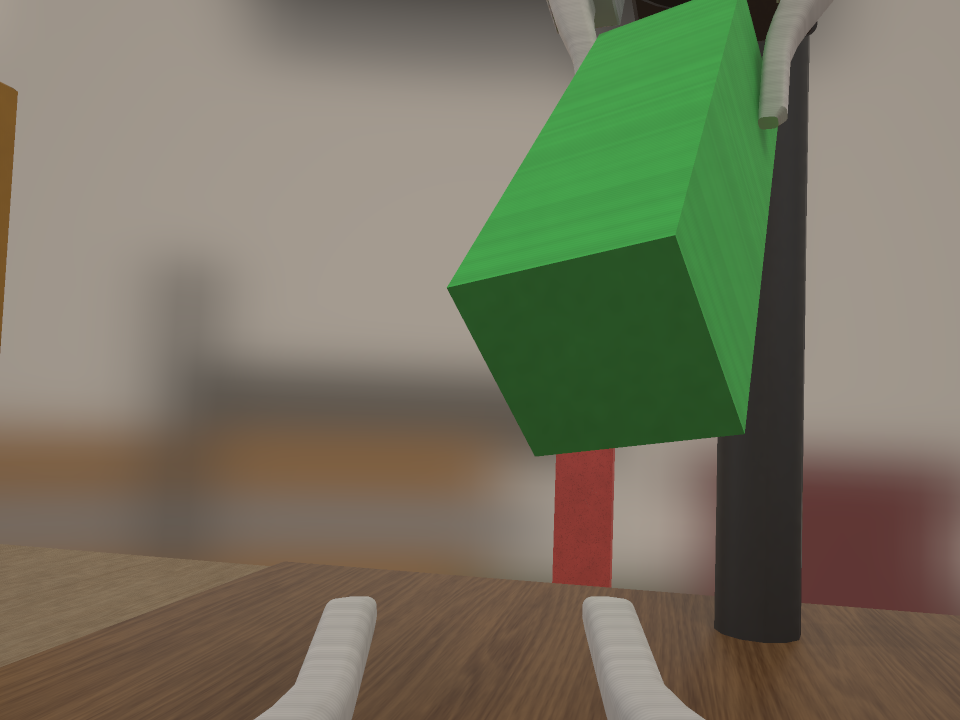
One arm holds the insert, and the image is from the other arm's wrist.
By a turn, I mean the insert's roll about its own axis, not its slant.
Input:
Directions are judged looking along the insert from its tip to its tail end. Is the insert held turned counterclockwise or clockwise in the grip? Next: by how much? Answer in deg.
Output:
Counterclockwise, 12°

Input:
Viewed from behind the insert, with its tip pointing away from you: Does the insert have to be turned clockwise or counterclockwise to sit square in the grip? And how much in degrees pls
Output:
Counterclockwise, 12°

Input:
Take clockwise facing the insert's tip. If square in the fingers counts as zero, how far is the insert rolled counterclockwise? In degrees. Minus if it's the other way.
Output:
12

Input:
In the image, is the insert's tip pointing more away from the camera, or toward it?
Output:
Toward

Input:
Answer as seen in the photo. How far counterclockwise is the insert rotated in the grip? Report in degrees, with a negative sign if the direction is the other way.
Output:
12
